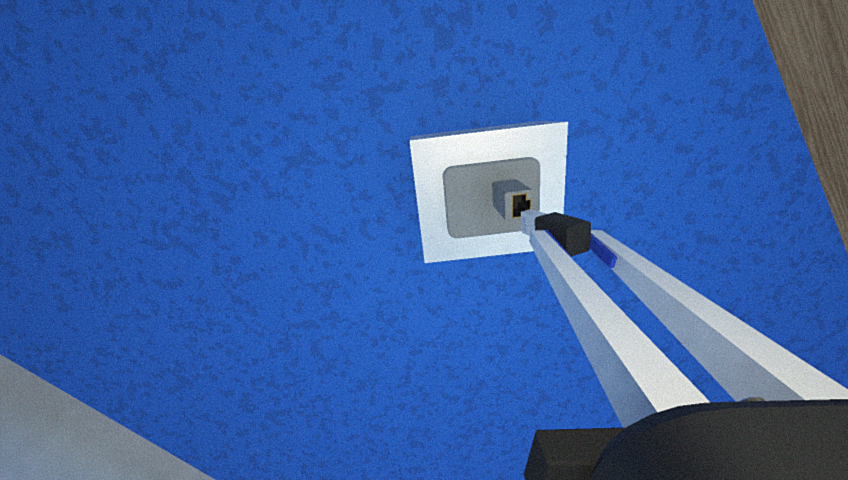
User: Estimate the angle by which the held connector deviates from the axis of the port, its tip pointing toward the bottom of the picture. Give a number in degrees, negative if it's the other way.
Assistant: 4

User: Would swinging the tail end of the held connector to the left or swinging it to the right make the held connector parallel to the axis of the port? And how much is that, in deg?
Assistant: 18° left

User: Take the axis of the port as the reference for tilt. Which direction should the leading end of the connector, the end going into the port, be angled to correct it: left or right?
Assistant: right

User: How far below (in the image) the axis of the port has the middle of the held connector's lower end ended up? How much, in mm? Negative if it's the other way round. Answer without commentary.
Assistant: 7.3

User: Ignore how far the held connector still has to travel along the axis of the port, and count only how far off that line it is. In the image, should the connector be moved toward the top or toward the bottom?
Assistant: Top

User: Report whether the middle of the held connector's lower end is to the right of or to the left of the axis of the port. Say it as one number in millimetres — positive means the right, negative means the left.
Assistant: 3.4
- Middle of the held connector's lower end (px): (526, 221)
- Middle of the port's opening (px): (519, 205)
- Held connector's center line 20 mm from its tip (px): (552, 230)
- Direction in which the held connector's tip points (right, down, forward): [-0.32, -0.27, 0.91]
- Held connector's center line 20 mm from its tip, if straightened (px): (540, 234)
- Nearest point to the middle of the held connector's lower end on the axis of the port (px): (521, 207)
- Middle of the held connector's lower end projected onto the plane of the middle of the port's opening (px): (524, 219)
